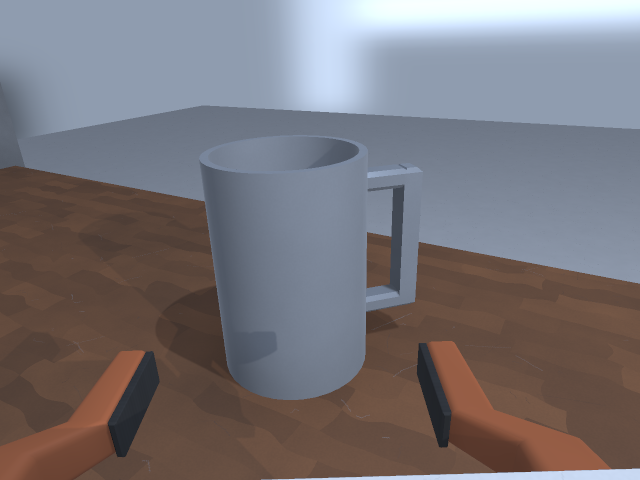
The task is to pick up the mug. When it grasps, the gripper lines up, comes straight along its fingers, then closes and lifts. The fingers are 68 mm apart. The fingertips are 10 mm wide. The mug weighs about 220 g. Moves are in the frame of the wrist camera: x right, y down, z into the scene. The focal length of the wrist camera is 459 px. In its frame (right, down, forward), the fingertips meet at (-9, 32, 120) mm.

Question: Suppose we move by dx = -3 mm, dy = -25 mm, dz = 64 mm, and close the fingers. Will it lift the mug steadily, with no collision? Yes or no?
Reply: No

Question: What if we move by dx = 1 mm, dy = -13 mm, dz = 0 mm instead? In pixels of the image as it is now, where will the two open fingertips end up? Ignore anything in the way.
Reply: (161, 316) and (421, 308)

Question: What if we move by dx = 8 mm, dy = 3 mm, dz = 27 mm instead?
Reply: (210, 351) and (423, 344)

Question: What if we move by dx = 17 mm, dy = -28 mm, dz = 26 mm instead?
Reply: (239, 256) and (453, 249)

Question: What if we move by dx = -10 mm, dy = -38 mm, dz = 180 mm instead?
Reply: (239, 232) and (343, 229)
